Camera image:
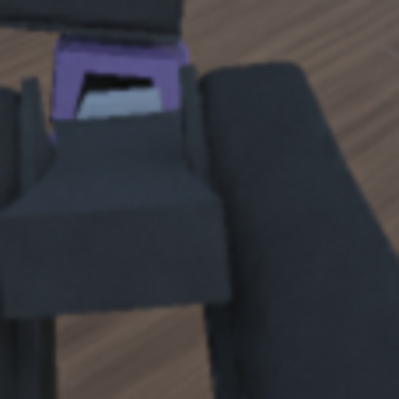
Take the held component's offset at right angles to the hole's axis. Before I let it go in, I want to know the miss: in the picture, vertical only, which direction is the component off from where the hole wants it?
Up
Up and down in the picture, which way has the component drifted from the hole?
Up
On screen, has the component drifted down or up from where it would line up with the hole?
Up
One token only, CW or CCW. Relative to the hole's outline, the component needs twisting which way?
CW
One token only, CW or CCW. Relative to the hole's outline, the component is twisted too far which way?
CCW
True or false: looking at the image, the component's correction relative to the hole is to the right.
False
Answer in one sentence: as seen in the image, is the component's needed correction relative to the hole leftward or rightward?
Its needed correction is leftward.
